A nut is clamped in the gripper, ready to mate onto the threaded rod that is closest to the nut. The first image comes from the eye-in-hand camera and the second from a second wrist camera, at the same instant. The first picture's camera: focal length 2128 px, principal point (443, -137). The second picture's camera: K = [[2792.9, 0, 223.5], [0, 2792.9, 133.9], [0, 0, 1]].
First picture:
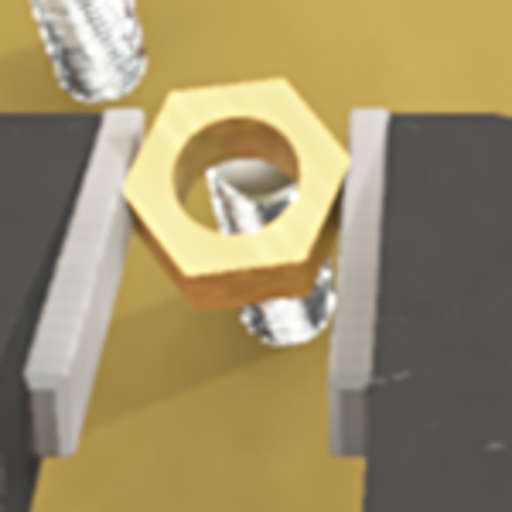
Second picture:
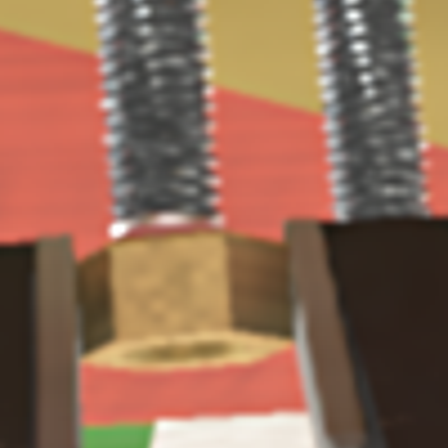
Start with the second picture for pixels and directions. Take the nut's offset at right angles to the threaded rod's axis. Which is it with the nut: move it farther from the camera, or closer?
Move it farther from the camera, 4.7 mm.

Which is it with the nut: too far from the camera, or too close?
Too close to the camera, 4.7 mm.
